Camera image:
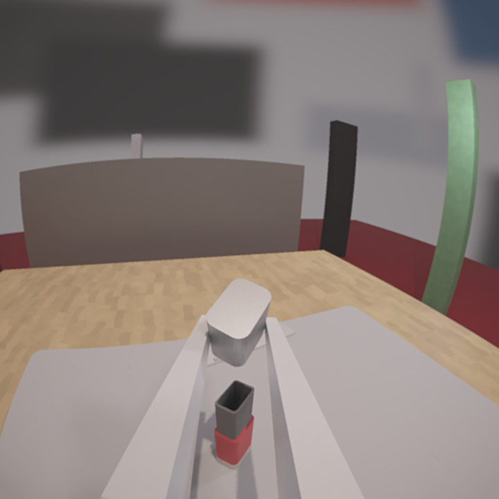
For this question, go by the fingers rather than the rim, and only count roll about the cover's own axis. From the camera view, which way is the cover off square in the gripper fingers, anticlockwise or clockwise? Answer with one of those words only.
clockwise

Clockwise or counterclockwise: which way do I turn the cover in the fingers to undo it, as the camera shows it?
counterclockwise

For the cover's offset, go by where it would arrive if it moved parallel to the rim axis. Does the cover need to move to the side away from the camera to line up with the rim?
No

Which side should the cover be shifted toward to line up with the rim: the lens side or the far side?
the lens side

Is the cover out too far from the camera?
Yes

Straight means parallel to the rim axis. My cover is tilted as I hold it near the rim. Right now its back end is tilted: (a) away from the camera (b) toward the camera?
b

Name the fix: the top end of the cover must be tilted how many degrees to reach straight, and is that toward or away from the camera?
26 degrees away from the camera

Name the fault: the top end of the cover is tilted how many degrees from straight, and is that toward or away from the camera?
26 degrees toward the camera
